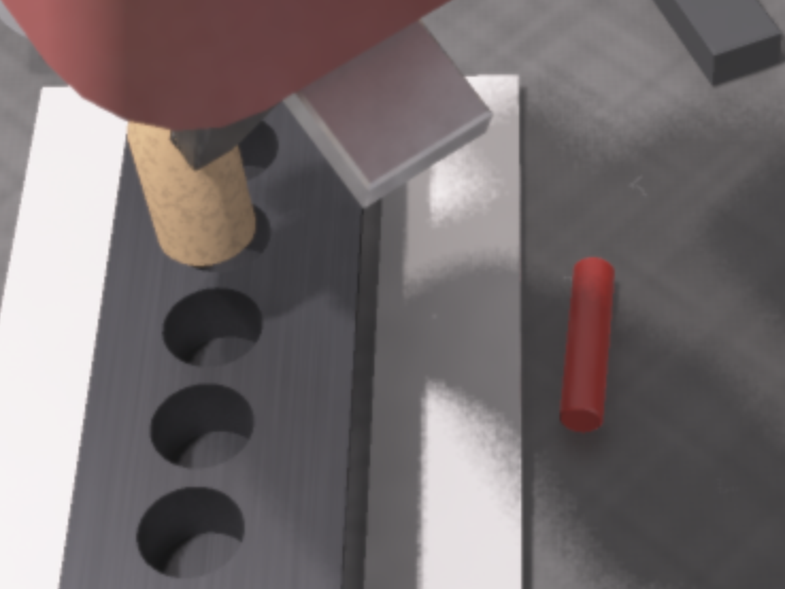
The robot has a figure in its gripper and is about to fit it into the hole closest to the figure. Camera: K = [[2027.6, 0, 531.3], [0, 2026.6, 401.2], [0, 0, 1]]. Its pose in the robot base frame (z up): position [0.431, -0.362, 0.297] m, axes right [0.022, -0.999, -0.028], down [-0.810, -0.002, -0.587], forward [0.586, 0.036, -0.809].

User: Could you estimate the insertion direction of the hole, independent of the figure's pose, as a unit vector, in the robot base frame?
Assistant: [0.00, 0.00, -1.00]
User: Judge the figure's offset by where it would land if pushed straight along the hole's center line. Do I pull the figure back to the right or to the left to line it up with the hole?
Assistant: left
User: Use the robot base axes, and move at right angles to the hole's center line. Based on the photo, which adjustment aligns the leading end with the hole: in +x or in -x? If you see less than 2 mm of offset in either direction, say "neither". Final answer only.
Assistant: -x
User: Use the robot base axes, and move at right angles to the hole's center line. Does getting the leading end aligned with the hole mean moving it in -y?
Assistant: No
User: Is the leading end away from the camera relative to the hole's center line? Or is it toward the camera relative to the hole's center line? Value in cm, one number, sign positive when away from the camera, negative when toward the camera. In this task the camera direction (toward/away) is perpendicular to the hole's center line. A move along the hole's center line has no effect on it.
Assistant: 0.45
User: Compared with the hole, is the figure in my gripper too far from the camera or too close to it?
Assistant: It's too far from the camera.
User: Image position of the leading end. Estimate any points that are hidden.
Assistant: (207, 230)
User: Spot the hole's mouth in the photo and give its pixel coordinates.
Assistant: (212, 326)
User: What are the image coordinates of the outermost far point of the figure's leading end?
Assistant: (199, 198)
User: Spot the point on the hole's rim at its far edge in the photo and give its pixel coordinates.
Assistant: (203, 289)
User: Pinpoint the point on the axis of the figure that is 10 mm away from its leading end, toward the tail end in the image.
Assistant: (195, 187)
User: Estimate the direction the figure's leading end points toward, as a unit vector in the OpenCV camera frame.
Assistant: [0.06, 0.61, 0.79]
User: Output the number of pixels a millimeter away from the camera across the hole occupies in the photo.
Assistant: 4.6
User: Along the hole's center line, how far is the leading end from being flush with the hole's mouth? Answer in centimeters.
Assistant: 1.86 cm
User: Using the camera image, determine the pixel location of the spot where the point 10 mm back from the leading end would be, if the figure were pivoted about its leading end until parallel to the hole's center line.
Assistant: (197, 189)
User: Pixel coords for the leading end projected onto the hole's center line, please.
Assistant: (194, 255)
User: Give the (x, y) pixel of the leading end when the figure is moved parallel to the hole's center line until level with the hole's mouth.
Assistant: (224, 302)
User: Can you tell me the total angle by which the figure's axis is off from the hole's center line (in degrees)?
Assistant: 2
